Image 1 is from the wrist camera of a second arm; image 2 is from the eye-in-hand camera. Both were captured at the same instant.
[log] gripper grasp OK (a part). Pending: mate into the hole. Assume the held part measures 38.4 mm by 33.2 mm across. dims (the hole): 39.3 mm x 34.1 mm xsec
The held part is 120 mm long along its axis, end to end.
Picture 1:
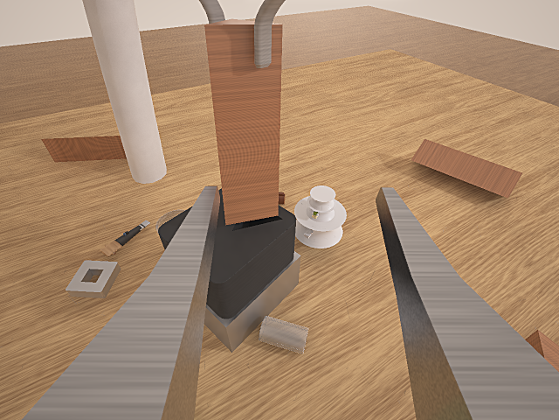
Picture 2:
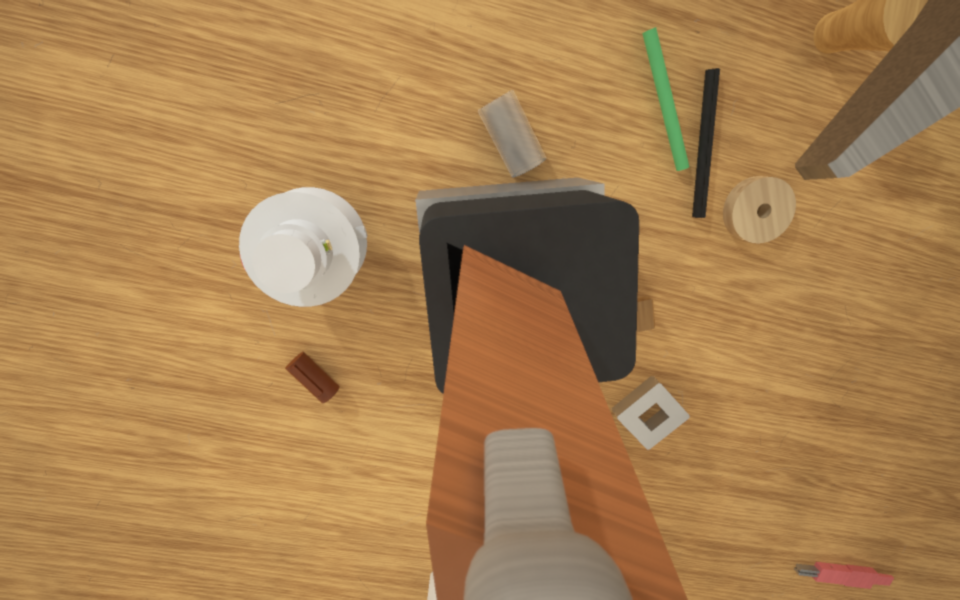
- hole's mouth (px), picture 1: (254, 214)
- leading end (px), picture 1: (248, 211)
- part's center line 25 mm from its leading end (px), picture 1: (247, 182)
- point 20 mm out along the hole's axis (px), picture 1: (252, 195)
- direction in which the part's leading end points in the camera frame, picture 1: [-0.02, 0.81, 0.58]
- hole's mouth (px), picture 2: (481, 291)
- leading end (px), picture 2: (498, 294)
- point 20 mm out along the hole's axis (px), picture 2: (487, 308)
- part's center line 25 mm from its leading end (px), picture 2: (501, 324)
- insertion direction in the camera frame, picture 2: [-0.08, -0.30, 0.95]
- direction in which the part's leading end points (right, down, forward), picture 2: [0.01, -0.37, 0.93]
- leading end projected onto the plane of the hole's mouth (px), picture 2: (496, 288)
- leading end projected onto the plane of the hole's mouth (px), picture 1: (249, 218)

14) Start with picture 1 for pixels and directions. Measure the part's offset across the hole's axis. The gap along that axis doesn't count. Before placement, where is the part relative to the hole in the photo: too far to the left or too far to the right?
It's too far to the left.

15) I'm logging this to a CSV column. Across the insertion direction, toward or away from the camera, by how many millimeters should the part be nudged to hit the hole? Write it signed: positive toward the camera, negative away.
-4.0

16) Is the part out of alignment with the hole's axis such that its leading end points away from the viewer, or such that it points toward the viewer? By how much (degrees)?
6° toward

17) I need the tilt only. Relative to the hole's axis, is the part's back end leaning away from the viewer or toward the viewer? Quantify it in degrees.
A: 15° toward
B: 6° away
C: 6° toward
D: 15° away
B

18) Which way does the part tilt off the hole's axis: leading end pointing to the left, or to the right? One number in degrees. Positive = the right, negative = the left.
-1

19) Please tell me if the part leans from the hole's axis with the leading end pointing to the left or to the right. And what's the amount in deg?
1° left
